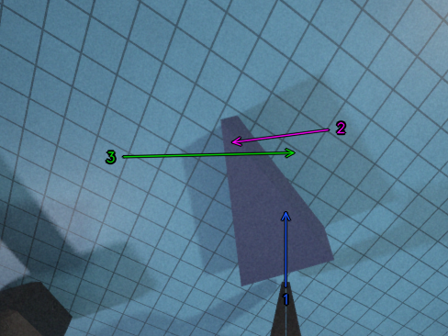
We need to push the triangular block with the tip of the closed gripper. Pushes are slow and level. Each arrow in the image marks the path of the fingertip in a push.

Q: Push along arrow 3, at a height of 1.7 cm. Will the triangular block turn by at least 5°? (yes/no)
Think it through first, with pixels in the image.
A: The push goes from (123, 156) to (293, 152).
In the image, it goes mostly right.
The center of mass is at (270, 215).
The push's line passes above the center of mass.
Pushing right, above the center of mass, turns it clockwise.
Answer: yes
